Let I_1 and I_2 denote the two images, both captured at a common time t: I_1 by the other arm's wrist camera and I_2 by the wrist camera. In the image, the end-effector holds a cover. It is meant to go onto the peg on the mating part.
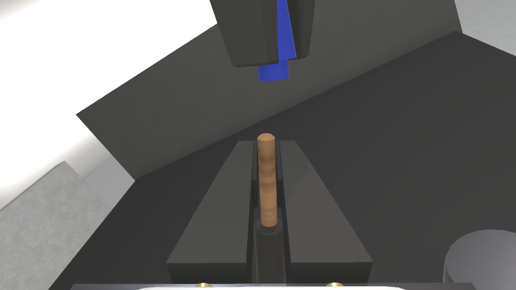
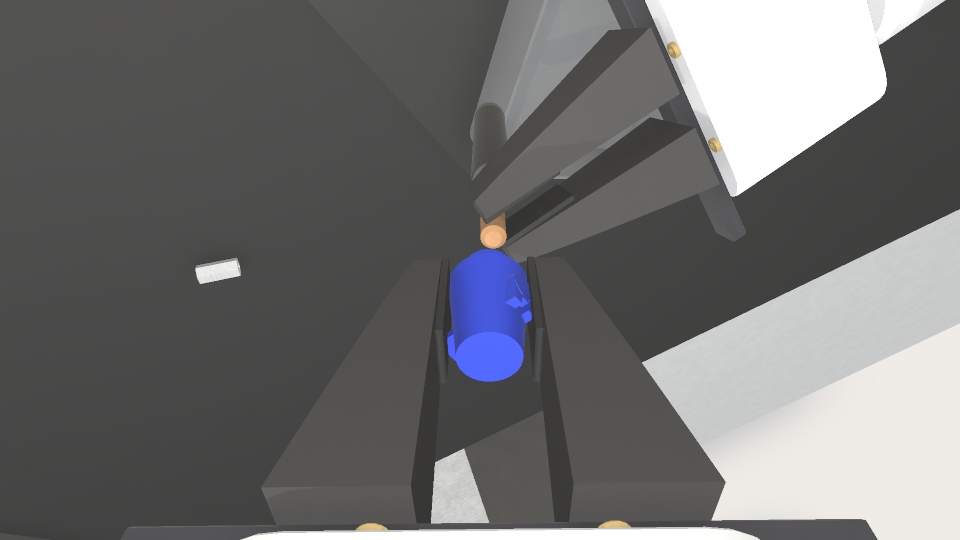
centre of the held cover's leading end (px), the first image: (274, 79)
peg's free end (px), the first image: (265, 135)
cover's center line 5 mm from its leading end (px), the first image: (273, 67)
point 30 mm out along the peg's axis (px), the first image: (263, 69)
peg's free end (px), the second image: (493, 239)
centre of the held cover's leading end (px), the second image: (488, 269)
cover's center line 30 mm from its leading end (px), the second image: (489, 343)
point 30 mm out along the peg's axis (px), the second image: (495, 289)
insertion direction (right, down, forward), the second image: [0.01, -0.51, 0.86]
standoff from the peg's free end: 25.8 mm
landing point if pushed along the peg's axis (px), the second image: (487, 227)
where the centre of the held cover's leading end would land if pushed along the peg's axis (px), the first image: (275, 135)
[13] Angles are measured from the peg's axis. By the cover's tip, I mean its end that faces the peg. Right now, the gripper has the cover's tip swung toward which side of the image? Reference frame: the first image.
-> Right
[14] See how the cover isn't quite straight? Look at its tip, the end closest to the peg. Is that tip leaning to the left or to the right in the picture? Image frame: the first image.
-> Right
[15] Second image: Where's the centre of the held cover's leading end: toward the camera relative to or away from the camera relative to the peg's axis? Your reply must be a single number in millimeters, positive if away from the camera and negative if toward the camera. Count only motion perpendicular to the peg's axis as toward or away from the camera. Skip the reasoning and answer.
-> -4.2
